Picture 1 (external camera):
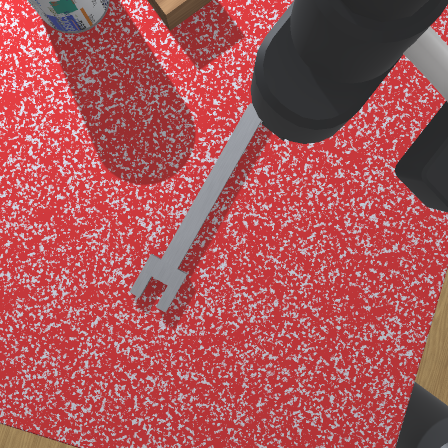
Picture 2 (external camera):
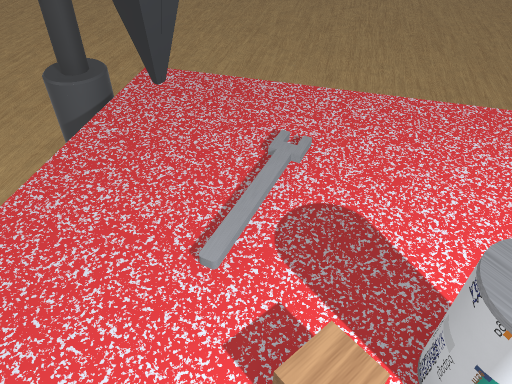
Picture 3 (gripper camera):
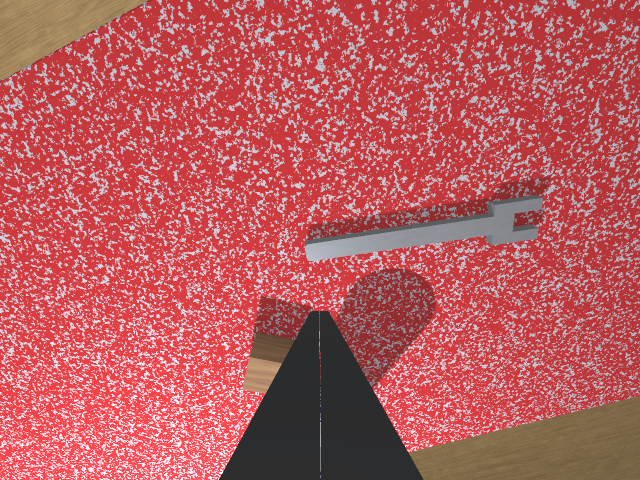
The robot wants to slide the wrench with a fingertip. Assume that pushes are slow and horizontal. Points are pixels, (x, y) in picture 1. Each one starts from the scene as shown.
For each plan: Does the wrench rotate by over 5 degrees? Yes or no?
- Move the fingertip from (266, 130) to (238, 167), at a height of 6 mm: No
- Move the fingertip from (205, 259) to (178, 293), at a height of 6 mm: No
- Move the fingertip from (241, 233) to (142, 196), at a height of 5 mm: Yes
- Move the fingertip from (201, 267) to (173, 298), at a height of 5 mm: No
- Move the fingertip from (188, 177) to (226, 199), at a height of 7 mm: Yes
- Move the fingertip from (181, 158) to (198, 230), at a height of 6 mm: No
